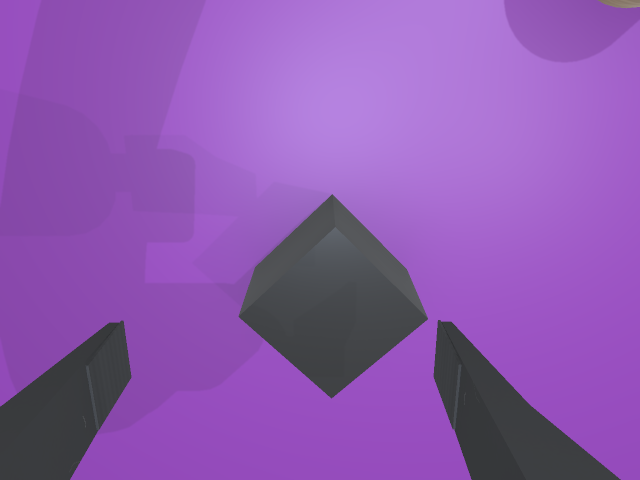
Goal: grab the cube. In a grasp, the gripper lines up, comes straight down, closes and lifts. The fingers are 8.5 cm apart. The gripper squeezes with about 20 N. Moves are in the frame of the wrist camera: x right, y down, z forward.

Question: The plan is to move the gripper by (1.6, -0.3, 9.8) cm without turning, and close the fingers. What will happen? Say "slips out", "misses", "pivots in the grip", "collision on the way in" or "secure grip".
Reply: secure grip

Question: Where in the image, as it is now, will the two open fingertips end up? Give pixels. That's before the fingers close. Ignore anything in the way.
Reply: (241, 297) and (423, 297)

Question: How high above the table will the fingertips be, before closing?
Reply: 3.3 cm
